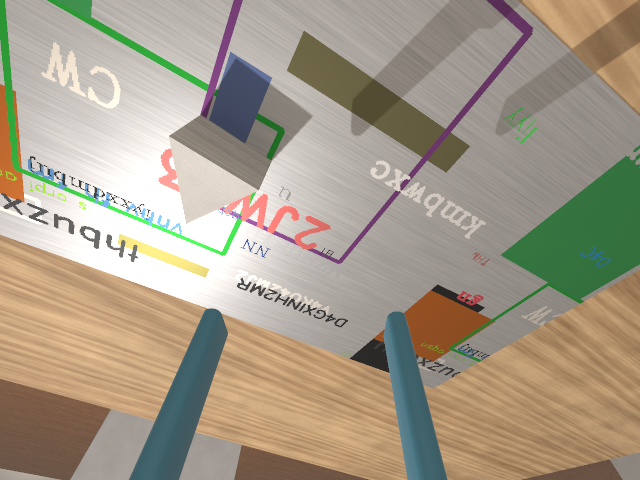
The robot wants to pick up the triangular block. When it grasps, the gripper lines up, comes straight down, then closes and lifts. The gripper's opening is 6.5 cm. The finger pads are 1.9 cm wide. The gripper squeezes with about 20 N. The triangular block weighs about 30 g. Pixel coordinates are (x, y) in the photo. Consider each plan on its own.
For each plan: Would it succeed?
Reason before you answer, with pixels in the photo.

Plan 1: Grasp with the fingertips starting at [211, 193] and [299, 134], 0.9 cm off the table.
Way in: a finger hits the triangular block at [184, 212].
Answer: No

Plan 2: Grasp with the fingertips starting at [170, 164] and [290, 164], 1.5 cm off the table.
Way in: clear.
The fingers overlap it by 2.2 cm from their tips.
Width at the pads: 3.8 cm
Once gripped, the pads press on it head-on.
Weight: about 30 g
Center of mass: [217, 170], 0.6 cm horizontally from the middle of where it's gripped
The pads can hold that.
Answer: Yes

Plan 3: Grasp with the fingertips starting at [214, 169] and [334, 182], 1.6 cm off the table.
Way in: a finger hits the triangular block at [197, 174].
Answer: No
